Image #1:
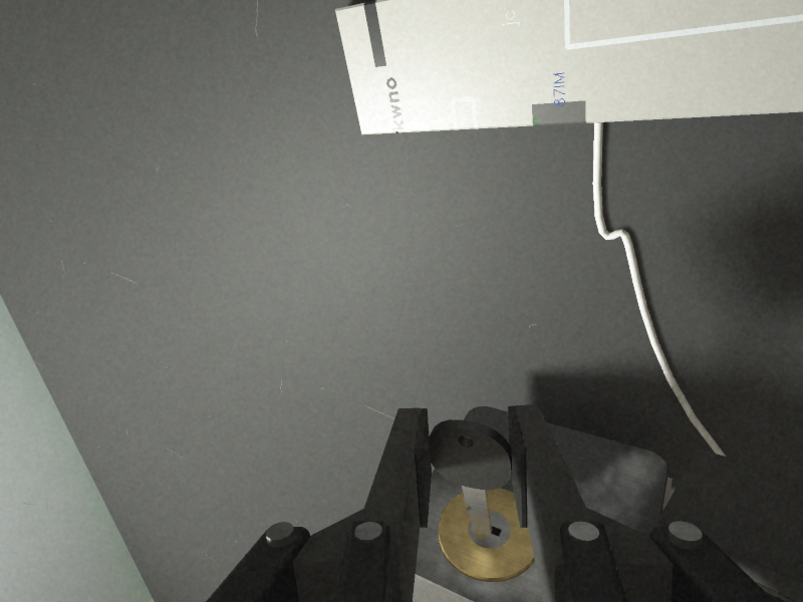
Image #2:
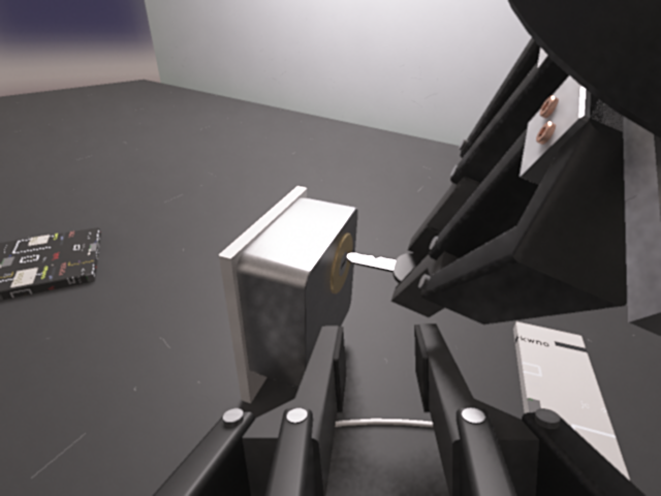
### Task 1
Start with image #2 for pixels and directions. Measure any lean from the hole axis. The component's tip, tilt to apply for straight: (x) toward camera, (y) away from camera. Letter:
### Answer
y
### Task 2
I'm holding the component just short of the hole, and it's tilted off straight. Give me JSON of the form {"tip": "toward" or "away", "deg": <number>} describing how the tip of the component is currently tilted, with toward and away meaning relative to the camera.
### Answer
{"tip": "toward", "deg": 2}
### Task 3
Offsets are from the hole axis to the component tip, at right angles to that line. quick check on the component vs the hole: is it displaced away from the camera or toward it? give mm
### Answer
toward the camera, 1.9 mm
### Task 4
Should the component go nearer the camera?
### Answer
No
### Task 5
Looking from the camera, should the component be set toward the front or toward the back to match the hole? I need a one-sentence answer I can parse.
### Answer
It should be set toward the back.
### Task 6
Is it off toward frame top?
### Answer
Yes
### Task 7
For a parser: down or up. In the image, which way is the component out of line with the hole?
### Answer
up
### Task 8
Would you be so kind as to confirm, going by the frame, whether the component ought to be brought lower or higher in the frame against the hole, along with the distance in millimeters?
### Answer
Lower, 3.9 mm
